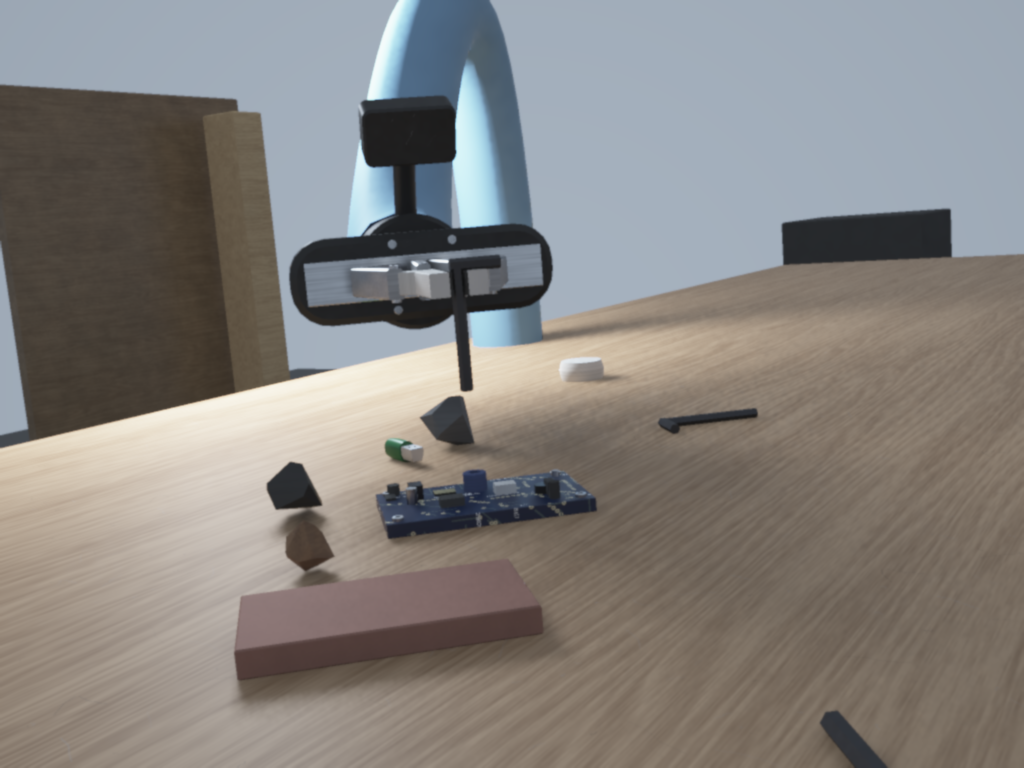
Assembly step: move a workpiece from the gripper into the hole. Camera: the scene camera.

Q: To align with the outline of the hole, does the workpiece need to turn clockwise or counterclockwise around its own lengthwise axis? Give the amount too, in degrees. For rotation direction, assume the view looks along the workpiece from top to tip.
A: Hard to tell from this view: probably between 12° clockwise and 23° counterclockwise. A closer look or another angle would help.
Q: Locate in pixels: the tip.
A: (467, 391)
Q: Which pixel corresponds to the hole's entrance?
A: (474, 471)
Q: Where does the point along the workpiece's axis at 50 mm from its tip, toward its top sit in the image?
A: (457, 284)
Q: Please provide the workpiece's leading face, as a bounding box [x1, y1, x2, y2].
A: [460, 389, 473, 392]
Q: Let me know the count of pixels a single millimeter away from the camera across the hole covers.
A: 0.5
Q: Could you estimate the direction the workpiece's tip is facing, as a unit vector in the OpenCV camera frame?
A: [0.08, 0.99, 0.15]
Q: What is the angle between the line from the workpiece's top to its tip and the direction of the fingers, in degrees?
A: 90°
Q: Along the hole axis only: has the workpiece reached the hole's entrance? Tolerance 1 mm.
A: No
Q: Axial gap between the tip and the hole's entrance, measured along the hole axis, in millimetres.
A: 39 mm
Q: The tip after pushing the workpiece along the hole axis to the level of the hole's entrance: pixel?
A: (474, 471)
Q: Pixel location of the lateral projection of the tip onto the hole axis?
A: (467, 390)
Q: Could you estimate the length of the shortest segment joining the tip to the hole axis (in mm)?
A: 0 mm
